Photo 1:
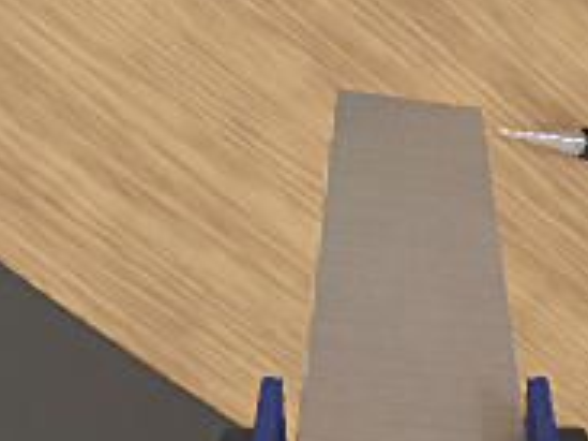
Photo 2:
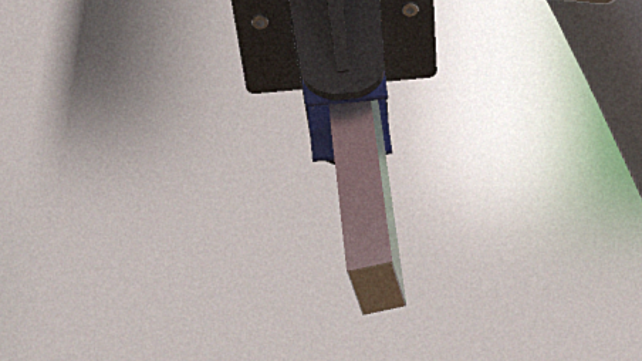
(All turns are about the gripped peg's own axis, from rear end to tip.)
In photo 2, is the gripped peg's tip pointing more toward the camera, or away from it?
toward
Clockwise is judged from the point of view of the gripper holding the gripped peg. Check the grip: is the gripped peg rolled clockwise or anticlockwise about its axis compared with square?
clockwise
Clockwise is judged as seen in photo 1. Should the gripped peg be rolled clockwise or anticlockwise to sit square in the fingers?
anticlockwise
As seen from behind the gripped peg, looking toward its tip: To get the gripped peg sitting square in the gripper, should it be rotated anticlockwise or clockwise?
anticlockwise
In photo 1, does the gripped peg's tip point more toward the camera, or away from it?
away
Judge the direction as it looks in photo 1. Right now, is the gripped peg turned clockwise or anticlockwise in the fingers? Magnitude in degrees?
clockwise, 9°
